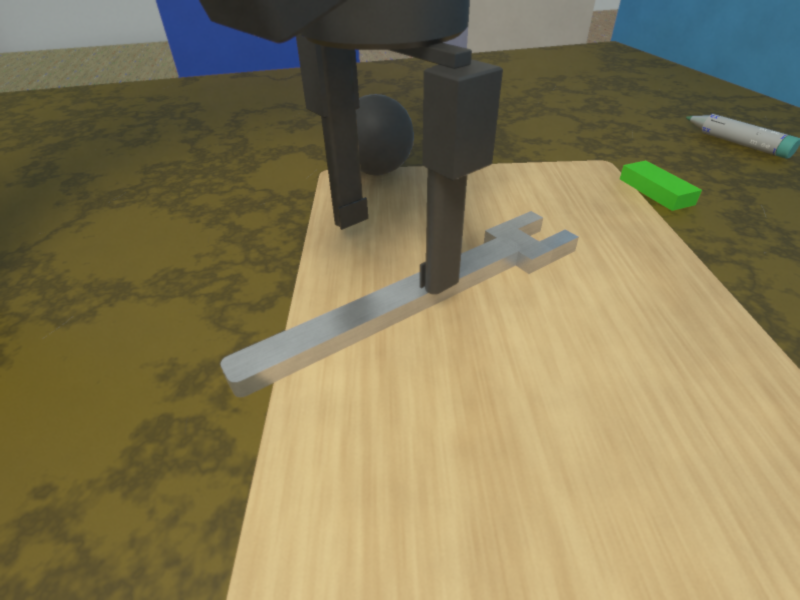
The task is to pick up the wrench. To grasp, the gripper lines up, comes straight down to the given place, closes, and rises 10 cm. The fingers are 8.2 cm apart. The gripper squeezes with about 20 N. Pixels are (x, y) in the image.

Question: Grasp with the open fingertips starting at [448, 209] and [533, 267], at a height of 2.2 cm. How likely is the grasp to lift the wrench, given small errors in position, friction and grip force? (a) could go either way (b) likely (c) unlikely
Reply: c
